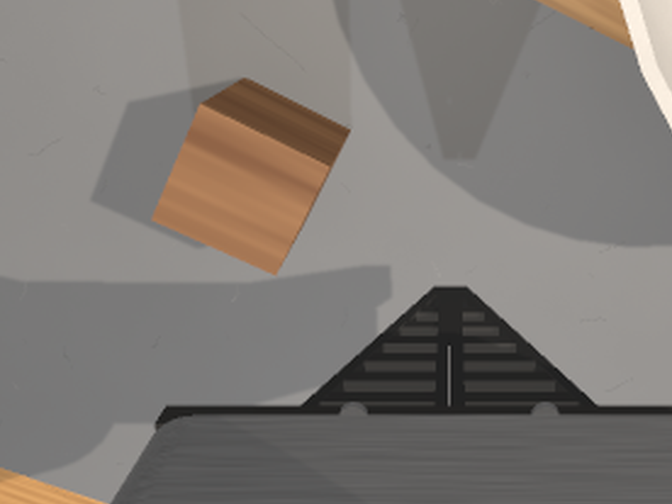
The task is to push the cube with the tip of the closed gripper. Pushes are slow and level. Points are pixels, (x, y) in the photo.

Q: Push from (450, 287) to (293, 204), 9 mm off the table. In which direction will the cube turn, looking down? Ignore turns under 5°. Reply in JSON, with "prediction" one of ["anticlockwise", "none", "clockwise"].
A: {"prediction": "clockwise"}
